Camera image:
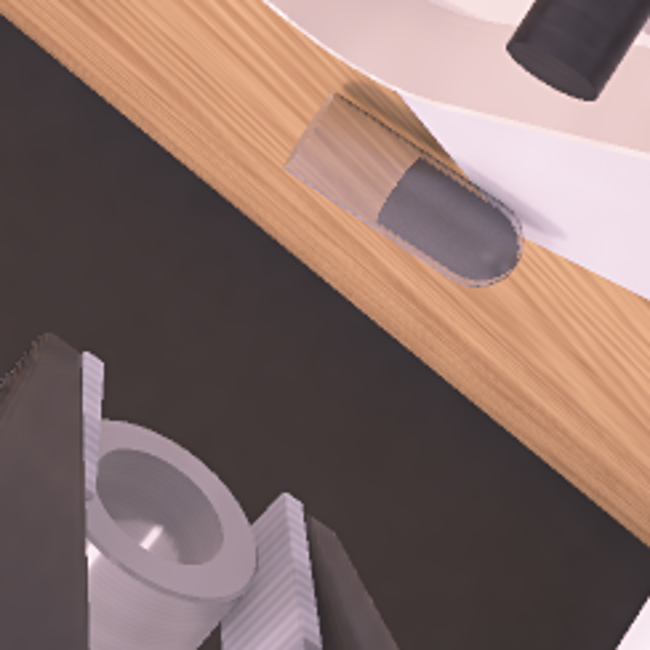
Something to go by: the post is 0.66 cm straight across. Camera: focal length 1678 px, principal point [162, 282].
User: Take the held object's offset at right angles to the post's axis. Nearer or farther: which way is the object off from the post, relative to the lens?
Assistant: Farther
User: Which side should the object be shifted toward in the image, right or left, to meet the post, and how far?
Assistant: Right, 6.3 mm
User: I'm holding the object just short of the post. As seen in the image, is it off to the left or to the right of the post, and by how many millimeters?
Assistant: To the left, 6.3 mm
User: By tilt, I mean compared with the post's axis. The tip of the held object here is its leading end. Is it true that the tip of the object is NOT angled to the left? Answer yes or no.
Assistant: yes
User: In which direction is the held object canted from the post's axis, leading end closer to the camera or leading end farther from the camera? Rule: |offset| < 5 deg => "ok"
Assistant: Closer
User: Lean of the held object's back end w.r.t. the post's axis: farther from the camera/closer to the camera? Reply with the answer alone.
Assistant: Farther
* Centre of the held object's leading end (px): [159, 505]
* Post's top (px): [551, 71]
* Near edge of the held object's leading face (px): [113, 559]
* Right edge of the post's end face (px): [596, 99]
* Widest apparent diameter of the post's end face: 105 px
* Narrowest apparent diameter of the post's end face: 28 px
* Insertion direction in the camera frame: [0.55, -0.84, 0.04]
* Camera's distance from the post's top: 10.9 cm
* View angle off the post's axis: 75 deg
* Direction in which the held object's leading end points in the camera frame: [0.52, -0.72, -0.46]
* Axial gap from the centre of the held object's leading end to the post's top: 37.5 mm
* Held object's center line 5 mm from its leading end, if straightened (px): [121, 563]
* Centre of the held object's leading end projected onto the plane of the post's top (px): [438, 75]
